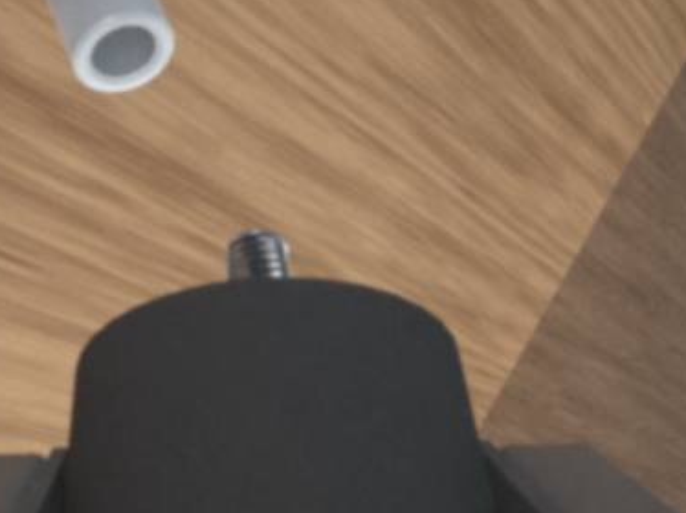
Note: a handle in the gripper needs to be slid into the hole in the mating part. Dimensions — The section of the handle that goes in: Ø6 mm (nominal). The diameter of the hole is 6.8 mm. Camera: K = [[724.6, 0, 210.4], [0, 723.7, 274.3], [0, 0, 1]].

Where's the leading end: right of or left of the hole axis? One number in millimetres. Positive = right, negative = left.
4
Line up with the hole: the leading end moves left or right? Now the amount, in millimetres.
left, 4 mm
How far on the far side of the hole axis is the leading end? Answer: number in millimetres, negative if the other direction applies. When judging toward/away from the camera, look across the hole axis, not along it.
7
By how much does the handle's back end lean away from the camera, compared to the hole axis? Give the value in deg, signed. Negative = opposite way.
-14
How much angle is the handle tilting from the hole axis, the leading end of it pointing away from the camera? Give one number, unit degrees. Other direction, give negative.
14
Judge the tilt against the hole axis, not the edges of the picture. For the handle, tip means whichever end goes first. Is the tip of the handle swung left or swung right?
It's swung right.
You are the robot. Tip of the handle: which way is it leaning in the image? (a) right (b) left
a
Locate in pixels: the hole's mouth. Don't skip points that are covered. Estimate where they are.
(125, 56)
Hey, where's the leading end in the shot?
(256, 246)
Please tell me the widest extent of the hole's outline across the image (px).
68 px
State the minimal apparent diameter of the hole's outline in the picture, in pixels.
47 px
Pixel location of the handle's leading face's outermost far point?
(261, 263)
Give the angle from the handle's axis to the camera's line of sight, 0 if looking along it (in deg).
53°
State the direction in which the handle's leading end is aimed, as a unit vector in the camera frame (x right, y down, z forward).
[-0.01, -0.82, 0.58]
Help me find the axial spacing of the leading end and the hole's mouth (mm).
22 mm
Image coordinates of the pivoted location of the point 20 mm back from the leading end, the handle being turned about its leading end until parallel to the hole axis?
(345, 438)
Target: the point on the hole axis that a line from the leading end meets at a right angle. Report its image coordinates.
(202, 233)
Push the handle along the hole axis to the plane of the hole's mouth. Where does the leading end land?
(180, 83)
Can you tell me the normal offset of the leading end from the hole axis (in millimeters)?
8 mm
